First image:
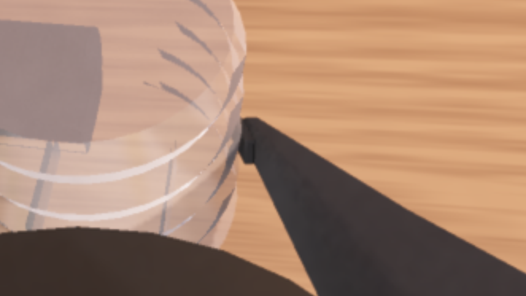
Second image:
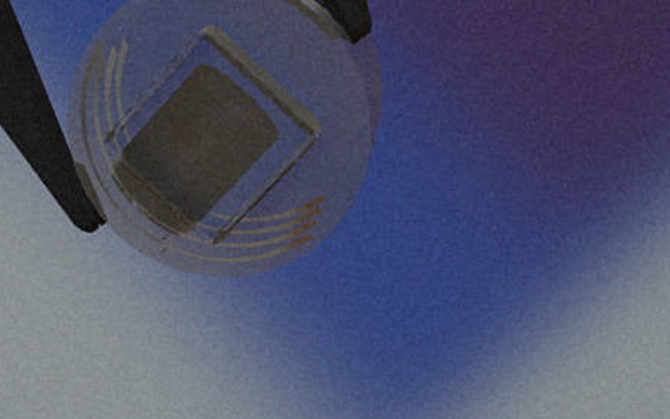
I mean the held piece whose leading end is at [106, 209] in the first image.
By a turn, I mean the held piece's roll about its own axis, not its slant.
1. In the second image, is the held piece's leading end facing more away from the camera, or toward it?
toward

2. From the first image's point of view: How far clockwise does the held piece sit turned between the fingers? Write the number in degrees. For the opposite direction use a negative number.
11

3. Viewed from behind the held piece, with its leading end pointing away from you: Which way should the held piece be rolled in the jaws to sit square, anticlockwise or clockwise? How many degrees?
11° anticlockwise

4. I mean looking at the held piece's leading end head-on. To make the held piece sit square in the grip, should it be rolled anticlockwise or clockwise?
clockwise
